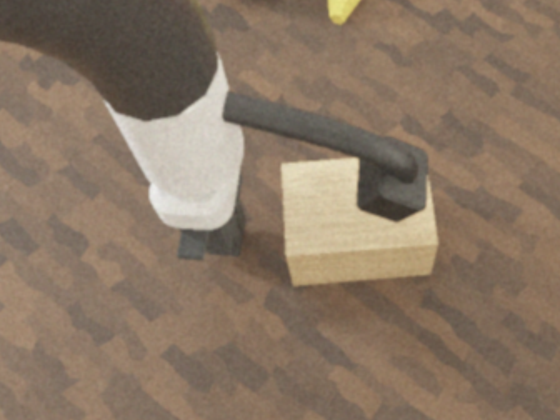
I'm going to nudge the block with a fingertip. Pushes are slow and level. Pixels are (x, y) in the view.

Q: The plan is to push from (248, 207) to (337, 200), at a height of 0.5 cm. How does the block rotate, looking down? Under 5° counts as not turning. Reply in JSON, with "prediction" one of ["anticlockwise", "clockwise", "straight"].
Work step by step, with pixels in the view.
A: In the view, it goes mostly right.
The center of mass is at (357, 220). Projected to the push's height, it's at (358, 233).
The push's line passes above the center of mass.
Pushing right, above the center of mass, turns it clockwise.
Answer: {"prediction": "clockwise"}
